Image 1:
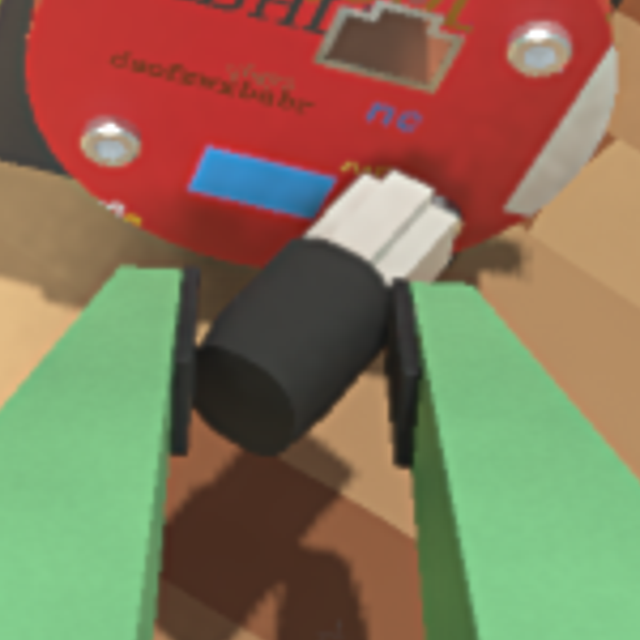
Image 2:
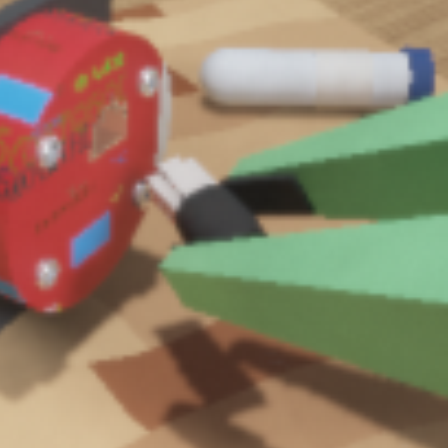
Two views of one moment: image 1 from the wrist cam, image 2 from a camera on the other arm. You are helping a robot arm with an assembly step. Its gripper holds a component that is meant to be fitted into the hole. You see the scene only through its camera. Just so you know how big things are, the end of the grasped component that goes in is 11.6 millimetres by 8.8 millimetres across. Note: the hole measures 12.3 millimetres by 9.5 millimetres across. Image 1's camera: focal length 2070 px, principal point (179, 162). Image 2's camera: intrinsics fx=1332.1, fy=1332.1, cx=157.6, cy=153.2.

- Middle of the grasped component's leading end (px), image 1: (407, 216)
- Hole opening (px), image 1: (388, 49)
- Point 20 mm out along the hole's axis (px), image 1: (388, 189)
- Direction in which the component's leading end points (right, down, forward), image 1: [0.56, -0.52, 0.65]
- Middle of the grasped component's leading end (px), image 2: (171, 179)
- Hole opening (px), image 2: (108, 131)
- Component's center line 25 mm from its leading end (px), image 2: (224, 235)
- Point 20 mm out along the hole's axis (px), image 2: (185, 157)
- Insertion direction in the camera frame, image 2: [-0.85, -0.30, 0.43]
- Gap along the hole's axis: 13.3 mm
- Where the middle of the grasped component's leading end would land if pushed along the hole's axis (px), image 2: (122, 161)
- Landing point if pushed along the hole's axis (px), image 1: (406, 127)

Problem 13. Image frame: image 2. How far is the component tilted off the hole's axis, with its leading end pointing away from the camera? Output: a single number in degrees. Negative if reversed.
+27

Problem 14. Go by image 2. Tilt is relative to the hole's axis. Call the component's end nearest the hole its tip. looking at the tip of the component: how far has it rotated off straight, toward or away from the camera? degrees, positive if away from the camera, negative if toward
+27°

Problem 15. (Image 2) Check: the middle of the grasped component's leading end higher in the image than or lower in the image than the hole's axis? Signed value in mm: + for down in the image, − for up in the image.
+5.5

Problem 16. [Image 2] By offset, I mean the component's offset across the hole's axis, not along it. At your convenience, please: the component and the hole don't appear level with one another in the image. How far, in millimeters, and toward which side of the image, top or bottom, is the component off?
Toward the bottom, 5.5 mm

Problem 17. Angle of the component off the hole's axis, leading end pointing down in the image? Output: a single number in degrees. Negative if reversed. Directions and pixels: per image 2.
-17

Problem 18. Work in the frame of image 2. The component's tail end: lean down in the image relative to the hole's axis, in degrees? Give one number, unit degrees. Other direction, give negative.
+17

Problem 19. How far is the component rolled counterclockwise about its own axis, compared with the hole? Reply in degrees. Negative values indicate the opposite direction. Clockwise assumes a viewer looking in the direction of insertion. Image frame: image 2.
+16

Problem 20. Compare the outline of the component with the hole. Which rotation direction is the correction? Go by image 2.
Clockwise

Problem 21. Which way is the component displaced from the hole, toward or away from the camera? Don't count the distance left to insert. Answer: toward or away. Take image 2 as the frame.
away

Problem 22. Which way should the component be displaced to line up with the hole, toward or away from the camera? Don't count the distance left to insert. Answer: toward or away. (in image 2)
toward

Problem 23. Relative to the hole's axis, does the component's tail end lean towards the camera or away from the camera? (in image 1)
Towards

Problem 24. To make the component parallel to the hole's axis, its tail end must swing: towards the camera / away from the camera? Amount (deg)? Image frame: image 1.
Away, 13 deg

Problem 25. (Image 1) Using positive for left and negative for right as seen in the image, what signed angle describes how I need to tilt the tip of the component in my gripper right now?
29°
